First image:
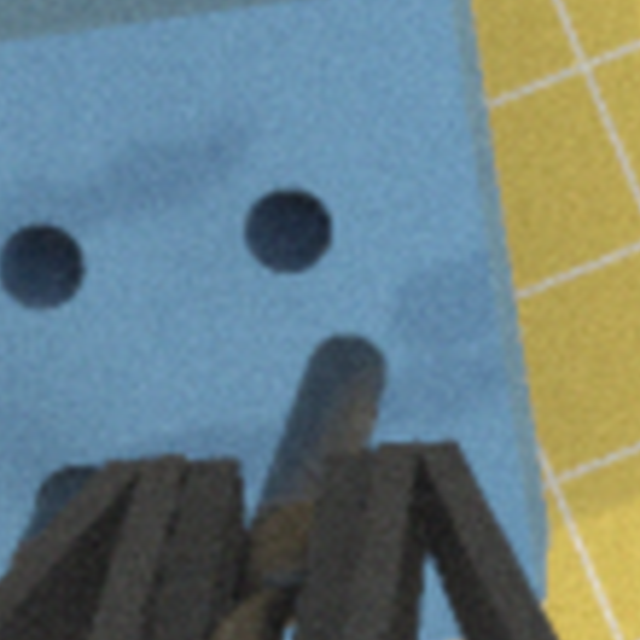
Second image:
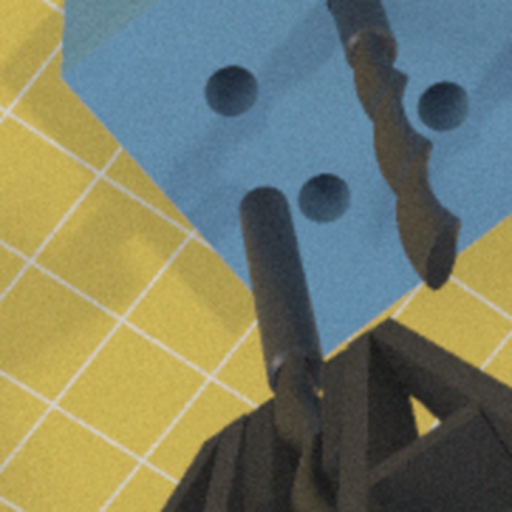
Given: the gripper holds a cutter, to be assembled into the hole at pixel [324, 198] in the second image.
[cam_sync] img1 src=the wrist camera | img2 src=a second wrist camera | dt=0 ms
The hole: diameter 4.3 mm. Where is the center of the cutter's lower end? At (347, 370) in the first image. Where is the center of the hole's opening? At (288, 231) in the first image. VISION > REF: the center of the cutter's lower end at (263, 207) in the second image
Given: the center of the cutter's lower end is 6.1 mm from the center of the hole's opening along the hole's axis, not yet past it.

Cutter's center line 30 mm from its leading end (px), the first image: (272, 605)
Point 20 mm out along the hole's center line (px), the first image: (248, 344)
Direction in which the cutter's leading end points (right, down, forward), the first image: [-0.02, -0.12, 0.99]
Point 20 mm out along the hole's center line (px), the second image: (358, 344)
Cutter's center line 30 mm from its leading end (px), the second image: (311, 444)
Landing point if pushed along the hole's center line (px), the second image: (256, 168)
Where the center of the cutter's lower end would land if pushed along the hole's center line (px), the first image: (356, 335)
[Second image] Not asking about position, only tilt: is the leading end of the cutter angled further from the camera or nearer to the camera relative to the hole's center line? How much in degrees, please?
Further, 2 deg
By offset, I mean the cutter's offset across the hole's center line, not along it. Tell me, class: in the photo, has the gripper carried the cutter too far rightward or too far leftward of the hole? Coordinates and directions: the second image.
It has carried it too far leftward.
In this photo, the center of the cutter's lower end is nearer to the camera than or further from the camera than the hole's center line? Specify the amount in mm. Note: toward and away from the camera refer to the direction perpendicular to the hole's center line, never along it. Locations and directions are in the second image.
Nearer, 3.9 mm
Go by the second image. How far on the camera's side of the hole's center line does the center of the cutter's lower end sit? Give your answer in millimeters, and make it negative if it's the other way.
3.9
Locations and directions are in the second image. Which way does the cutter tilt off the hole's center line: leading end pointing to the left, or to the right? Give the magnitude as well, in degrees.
Left, 1 deg
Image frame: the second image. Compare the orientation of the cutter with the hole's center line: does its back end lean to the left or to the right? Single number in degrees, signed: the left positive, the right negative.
-1
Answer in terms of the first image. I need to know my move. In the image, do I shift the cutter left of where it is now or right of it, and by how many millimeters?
Left of it, 4.7 mm
